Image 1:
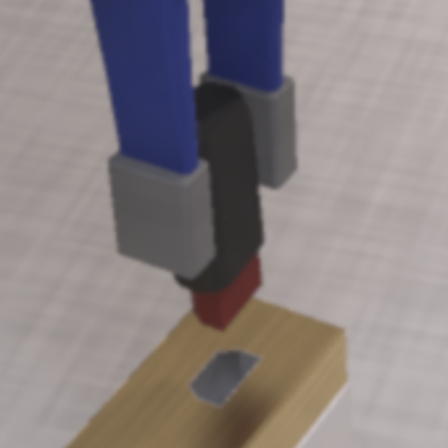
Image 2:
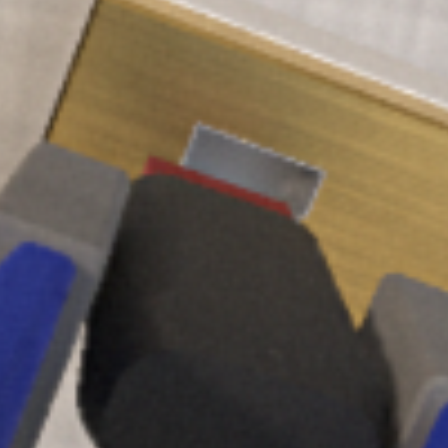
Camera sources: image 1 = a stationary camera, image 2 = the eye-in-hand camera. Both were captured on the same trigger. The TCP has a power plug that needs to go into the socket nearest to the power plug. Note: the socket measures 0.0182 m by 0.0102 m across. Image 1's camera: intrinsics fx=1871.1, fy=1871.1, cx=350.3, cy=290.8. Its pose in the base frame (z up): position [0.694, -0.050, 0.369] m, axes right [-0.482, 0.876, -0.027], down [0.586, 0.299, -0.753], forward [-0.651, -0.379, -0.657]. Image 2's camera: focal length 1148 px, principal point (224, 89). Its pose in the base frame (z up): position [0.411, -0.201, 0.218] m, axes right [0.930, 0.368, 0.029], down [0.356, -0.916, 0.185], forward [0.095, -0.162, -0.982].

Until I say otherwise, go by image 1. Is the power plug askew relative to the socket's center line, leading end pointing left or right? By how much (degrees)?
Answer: 1° right

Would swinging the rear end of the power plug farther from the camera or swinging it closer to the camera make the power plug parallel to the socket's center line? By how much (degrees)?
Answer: 2° farther

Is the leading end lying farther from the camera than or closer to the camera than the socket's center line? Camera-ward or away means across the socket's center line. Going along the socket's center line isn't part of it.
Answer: Farther

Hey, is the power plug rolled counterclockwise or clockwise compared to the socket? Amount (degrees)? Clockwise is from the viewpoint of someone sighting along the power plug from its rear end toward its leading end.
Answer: 0°

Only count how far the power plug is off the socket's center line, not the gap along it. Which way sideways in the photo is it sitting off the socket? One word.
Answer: right
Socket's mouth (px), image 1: (222, 375)
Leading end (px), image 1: (225, 302)
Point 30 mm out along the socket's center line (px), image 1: (212, 278)
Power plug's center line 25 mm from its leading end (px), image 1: (214, 220)
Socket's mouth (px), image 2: (247, 183)
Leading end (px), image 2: (204, 215)
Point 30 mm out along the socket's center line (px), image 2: (260, 255)
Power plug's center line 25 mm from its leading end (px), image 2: (216, 292)
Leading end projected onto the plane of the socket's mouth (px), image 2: (202, 177)
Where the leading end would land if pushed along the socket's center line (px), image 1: (230, 357)

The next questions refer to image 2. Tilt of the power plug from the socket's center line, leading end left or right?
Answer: Left
